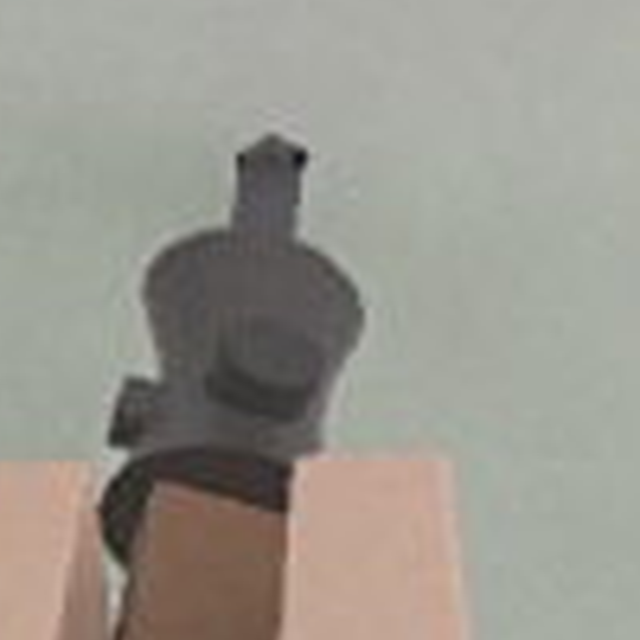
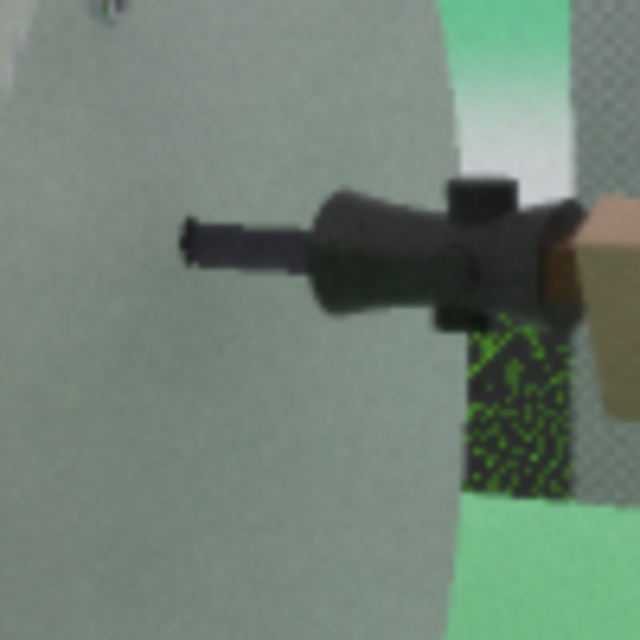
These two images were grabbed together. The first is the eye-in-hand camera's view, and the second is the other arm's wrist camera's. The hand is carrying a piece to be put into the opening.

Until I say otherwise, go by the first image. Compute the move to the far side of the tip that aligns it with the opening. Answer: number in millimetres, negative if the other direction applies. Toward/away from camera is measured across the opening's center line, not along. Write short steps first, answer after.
The first image: tip at (271, 171), opening at (272, 165)
The second image: tip at (193, 243), opening at (189, 240)
Let g be the gap along the axis, d the offset away from the first image's camera, and s the offset to the right in the first image
s ≈ -0.1 mm
In the first image it looks 0.3 mm out along the axis: 0.58 g + 0.81 d = 0.3
In the second image it looks 0.3 mm out along the axis: 0.93 g + 0.2 d + 0.32 s = 0.3
Solving: g = 0.3 mm, d = 0.1 mm
=> -0.1
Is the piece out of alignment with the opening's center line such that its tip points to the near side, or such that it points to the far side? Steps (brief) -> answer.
Tip at (271, 171)
30 mm back along its center line: (224, 529)
If it were straight, that would be at (319, 560)
The difference has a component of 37.8 px to the near side
At about 16.13 px/mm, that's 37.8 / 16.13 = 2.3 mm
Its back end leans asin(2.3 / 30) = 4° that way, so its tip points to the far side
=> far side
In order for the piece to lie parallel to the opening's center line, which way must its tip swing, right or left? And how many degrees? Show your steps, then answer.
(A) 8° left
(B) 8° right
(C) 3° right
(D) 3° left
Tip at (271, 171)
30 mm back along its center line: (224, 529)
If it were straight, that would be at (319, 560)
The difference has a component of 90.5 px left
At about 22.62 px/mm, that's 90.5 / 22.62 = 4.0 mm
Its back end leans asin(4.0 / 30) = 8° that way, so its tip points right
=> A
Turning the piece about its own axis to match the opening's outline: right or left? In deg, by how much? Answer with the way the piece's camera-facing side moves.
Hard to tell from this view: somewhere between 13° left and 17° right. A closer look or another angle would help.
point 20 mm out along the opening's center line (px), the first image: (302, 406)
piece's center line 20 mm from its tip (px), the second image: (431, 258)
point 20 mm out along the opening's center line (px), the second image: (441, 254)
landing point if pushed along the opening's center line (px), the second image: (189, 243)
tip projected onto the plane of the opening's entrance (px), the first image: (271, 168)
